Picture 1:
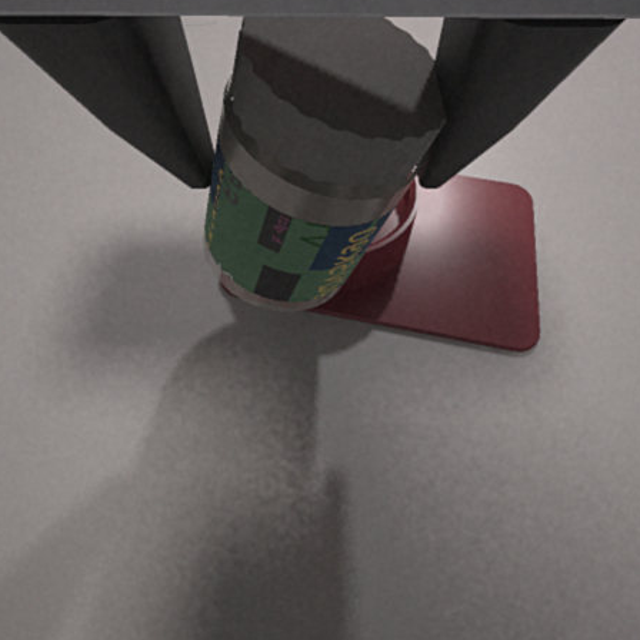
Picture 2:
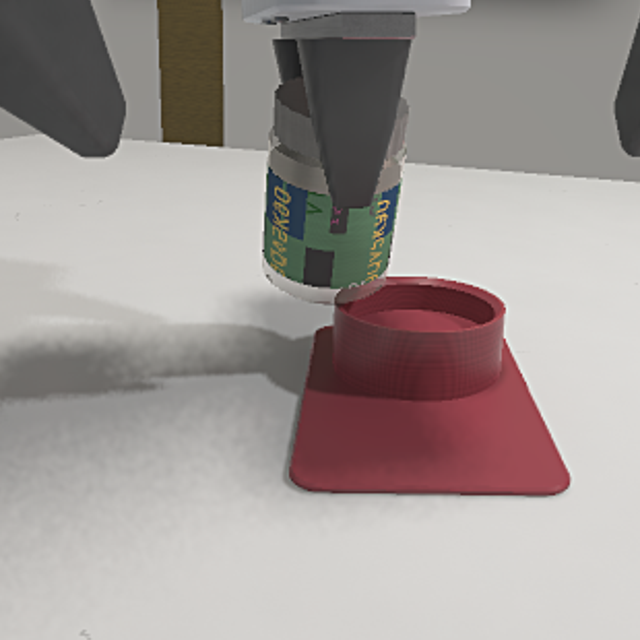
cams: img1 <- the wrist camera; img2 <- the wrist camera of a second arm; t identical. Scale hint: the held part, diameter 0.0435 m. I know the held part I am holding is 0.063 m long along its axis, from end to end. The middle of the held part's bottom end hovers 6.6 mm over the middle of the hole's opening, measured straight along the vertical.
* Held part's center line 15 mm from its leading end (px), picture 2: (328, 234)

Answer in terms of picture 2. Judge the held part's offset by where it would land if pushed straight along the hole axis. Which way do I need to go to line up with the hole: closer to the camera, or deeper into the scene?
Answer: Closer to the camera.

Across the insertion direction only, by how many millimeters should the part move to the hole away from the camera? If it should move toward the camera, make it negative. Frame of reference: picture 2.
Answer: -10 mm
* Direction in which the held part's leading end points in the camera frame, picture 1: [-0.31, 0.55, 0.78]
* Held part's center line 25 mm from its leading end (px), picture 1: (300, 192)
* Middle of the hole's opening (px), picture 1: (336, 184)
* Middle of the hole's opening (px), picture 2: (419, 301)
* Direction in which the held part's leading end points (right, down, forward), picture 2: [-0.14, 0.85, 0.51]
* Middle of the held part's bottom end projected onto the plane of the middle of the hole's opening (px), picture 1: (280, 258)
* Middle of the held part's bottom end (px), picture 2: (324, 270)
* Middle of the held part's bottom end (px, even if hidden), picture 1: (278, 246)

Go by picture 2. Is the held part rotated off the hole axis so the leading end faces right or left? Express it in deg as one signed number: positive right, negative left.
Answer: -5

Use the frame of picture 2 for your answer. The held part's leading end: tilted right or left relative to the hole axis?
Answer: Left

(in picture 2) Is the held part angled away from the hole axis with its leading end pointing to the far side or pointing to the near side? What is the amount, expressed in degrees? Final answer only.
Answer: Far side, 16°

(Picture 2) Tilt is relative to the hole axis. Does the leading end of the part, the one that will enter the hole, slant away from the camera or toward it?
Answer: away
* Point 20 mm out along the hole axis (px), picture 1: (337, 140)
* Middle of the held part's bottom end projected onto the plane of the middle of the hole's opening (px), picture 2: (324, 288)

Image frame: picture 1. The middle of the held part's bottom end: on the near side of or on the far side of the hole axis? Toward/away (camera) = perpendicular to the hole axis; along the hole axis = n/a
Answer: Near side
